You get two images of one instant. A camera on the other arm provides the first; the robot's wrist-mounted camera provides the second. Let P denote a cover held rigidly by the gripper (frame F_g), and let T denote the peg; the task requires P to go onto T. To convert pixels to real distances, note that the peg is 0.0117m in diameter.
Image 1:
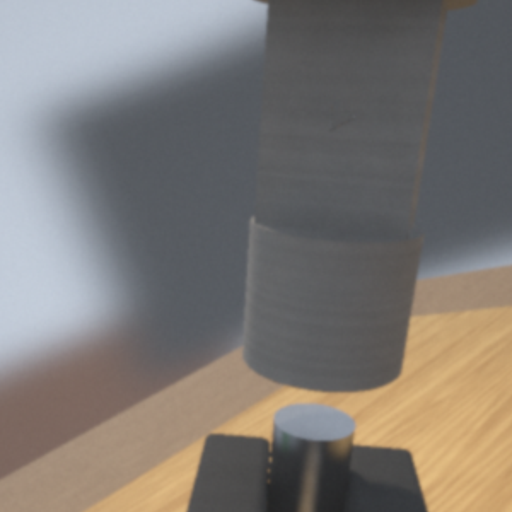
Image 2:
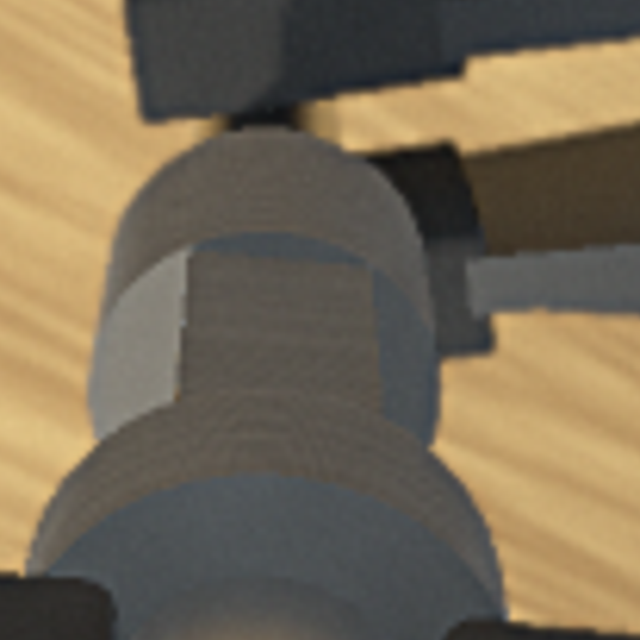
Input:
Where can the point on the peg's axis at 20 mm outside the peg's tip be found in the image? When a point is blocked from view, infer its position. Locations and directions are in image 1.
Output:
x=329, y=285

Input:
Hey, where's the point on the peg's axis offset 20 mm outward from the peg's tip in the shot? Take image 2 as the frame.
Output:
x=264, y=343

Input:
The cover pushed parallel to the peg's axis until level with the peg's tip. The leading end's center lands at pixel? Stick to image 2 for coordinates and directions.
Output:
x=265, y=228

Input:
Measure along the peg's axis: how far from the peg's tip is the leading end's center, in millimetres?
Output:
9.3 mm

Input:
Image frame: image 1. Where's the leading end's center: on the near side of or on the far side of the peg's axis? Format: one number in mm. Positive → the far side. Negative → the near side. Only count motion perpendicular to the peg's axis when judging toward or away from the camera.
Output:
0.0

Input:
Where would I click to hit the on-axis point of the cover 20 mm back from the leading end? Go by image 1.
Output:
x=337, y=214

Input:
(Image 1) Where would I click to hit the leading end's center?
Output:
x=320, y=361

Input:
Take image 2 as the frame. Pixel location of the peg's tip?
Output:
x=265, y=228

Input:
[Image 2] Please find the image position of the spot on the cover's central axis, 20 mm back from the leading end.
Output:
x=263, y=406

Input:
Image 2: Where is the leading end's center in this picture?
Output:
x=265, y=278

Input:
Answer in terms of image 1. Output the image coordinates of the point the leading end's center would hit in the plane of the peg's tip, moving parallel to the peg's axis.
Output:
x=314, y=420

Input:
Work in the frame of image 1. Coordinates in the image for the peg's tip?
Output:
x=314, y=420

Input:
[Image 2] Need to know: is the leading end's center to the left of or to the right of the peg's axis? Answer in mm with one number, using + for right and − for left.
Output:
0.0

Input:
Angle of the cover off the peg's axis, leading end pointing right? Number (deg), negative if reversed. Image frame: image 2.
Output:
0
